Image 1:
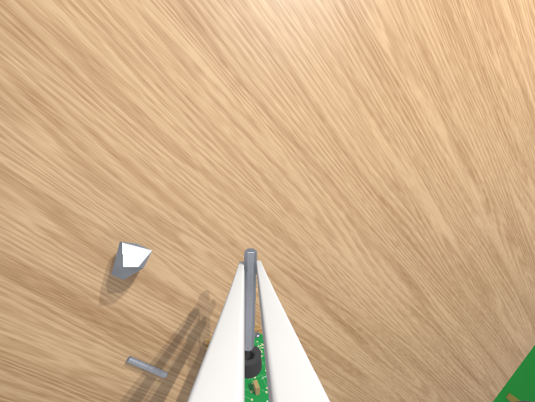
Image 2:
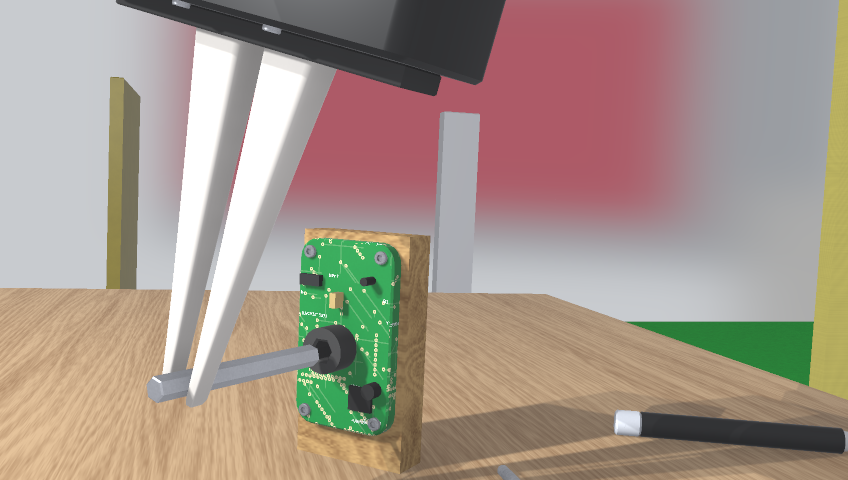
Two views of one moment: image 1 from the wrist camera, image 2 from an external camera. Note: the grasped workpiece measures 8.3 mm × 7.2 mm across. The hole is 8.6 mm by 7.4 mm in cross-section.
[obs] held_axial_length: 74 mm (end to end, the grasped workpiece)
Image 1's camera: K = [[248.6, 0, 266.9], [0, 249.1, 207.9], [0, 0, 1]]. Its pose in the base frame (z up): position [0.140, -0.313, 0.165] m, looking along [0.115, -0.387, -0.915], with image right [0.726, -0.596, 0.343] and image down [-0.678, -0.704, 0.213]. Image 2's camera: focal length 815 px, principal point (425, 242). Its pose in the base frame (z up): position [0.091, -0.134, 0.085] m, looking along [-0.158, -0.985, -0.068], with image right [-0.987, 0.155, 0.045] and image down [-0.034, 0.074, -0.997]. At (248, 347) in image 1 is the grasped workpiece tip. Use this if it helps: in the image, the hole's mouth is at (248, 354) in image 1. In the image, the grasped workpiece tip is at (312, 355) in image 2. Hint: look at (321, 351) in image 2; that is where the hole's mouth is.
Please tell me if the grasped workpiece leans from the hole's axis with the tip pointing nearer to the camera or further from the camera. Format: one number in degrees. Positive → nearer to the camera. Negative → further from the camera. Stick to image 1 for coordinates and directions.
1
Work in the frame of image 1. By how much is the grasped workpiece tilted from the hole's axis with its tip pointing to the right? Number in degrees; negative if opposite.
-4
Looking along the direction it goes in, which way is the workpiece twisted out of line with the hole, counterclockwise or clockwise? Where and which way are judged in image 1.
It's twisted 15° clockwise out of line.
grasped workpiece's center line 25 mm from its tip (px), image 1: (249, 316)
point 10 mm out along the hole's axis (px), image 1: (247, 342)
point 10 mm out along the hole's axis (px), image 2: (305, 355)
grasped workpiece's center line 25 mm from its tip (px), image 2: (266, 365)
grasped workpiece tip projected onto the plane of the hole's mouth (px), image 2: (320, 352)
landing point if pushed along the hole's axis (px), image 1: (248, 353)
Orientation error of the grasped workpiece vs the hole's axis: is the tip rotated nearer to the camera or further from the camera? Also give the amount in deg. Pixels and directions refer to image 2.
4 deg nearer
